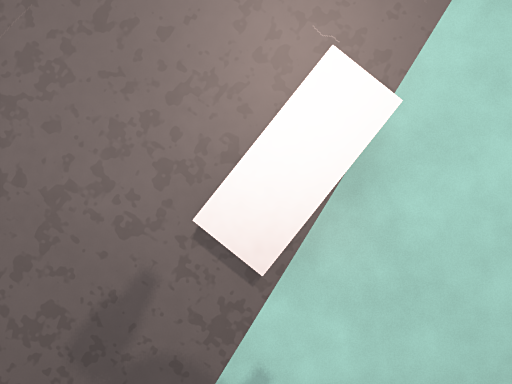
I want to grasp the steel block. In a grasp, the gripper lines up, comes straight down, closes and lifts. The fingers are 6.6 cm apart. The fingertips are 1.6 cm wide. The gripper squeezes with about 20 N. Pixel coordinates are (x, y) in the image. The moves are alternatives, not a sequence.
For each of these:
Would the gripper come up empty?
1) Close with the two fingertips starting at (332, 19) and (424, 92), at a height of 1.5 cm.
Yes
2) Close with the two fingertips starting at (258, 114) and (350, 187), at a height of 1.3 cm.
No
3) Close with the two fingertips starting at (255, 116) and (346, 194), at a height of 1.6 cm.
No
